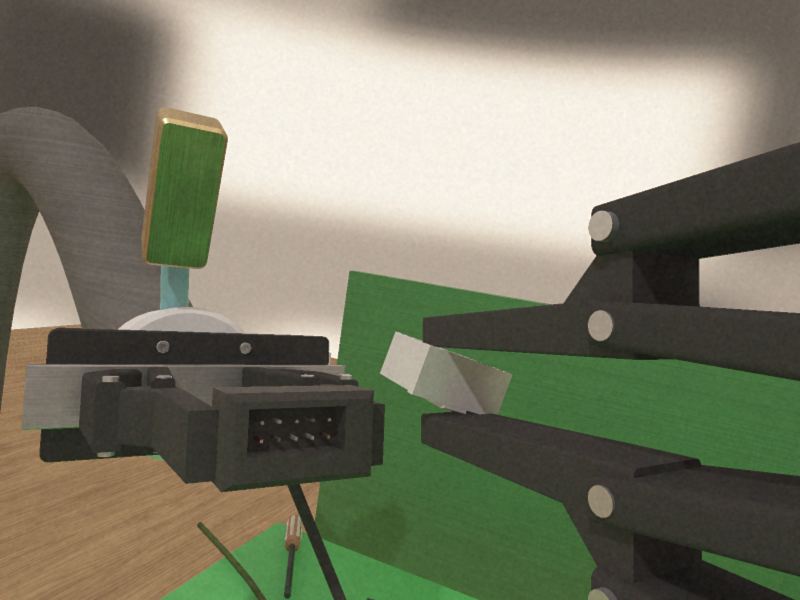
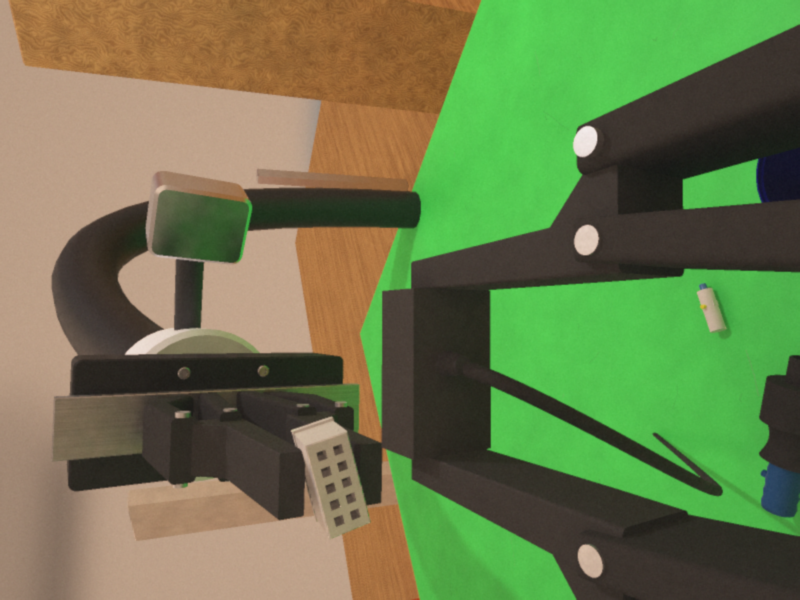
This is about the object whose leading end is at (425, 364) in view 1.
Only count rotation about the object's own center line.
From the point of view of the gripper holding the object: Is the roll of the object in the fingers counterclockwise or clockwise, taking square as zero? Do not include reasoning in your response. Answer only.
Clockwise
